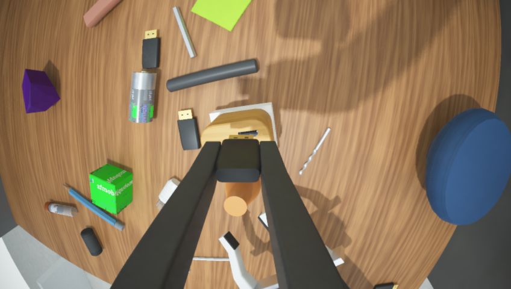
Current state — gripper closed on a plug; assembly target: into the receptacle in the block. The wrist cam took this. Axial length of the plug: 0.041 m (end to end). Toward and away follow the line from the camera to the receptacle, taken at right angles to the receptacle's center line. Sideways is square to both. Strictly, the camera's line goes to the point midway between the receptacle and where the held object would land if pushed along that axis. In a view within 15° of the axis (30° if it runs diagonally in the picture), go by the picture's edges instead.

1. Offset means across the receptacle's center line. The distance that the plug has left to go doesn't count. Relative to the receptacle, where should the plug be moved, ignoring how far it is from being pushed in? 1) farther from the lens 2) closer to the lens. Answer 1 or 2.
1
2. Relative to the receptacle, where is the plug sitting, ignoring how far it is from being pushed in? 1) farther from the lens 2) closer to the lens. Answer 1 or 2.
2
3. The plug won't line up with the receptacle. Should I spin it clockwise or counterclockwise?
Spin it 9.2° counterclockwise.
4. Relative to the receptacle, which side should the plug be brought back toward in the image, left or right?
Right
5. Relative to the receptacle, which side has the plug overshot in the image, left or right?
Left
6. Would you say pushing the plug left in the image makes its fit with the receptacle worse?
Yes
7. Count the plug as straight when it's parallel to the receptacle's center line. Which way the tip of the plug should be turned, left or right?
It should be turned to the right.
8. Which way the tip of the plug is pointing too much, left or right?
It points too much to the left.
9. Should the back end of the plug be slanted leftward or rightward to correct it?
It should be slanted leftward.
